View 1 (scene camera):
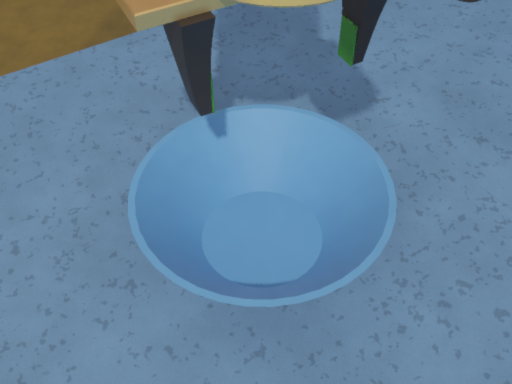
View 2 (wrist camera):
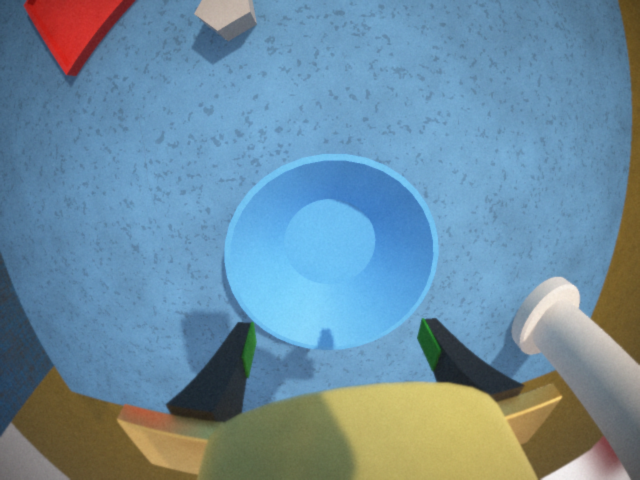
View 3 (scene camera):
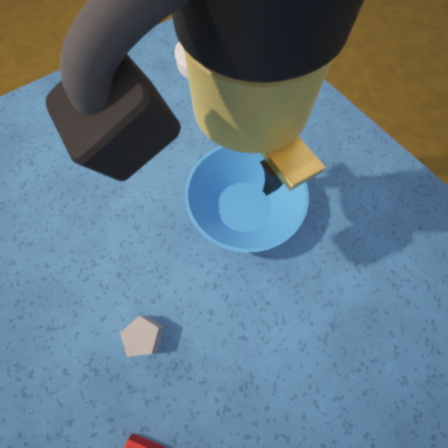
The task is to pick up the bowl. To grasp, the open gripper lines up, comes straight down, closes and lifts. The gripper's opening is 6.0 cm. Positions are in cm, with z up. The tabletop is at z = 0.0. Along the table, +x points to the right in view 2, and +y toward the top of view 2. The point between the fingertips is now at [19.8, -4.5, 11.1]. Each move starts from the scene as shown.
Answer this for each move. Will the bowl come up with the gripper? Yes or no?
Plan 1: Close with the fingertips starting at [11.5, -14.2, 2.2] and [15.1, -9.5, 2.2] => No
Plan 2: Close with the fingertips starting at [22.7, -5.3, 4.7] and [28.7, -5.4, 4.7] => No
